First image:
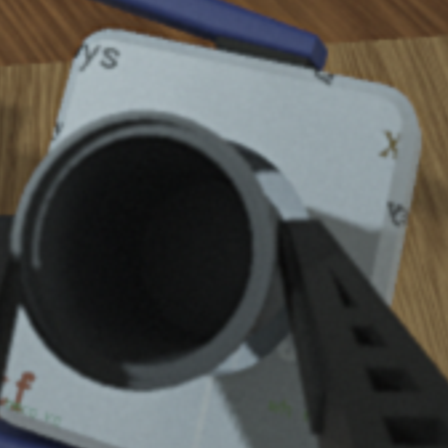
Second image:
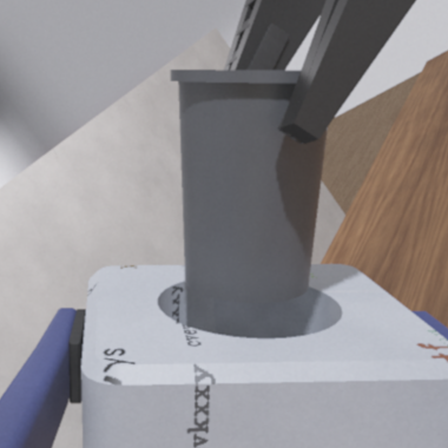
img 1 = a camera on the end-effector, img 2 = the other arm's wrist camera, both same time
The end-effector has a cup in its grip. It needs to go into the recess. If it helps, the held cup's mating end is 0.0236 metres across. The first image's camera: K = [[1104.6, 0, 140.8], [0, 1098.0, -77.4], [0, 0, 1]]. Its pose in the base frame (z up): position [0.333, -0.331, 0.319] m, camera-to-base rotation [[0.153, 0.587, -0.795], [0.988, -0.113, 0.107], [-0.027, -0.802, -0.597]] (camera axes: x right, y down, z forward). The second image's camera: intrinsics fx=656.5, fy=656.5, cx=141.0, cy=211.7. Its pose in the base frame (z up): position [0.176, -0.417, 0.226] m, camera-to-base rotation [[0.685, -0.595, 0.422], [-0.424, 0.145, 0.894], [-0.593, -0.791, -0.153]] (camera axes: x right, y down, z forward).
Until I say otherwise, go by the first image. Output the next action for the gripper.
It's lined up and straight, so guide it straight in.

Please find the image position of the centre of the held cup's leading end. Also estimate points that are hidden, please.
(213, 257)

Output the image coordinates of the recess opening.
(198, 252)

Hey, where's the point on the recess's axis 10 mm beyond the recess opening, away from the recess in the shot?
(182, 249)

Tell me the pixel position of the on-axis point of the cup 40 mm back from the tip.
(138, 245)

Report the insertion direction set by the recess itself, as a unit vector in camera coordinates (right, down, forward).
[0.27, 0.31, 0.91]

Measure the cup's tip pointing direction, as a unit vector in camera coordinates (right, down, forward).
[0.27, 0.31, 0.91]

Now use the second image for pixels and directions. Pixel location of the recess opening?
(247, 302)

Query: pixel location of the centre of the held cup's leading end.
(245, 282)

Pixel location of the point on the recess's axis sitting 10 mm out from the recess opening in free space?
(250, 252)

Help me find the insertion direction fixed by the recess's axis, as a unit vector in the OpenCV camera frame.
[-0.01, 0.98, 0.21]

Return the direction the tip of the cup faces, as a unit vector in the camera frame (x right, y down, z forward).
[-0.01, 0.98, 0.21]

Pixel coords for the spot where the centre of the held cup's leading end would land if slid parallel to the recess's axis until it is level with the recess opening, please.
(245, 297)

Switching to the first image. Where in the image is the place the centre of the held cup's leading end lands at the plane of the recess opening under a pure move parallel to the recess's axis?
(218, 258)
